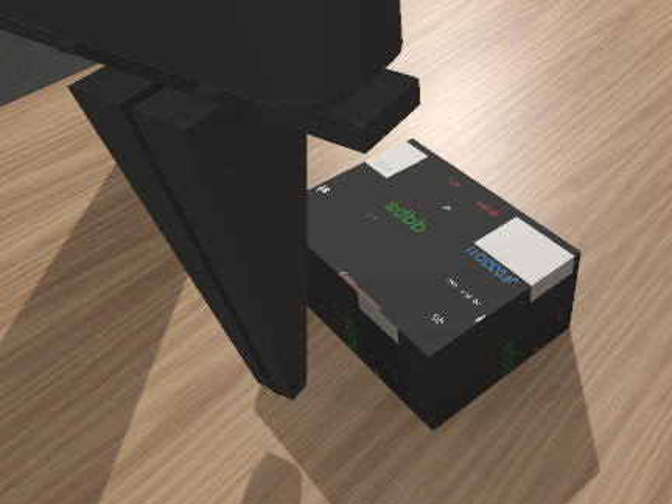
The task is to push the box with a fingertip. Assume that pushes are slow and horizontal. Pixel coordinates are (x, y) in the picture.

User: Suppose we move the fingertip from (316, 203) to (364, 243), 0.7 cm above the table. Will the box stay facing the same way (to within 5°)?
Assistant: Yes
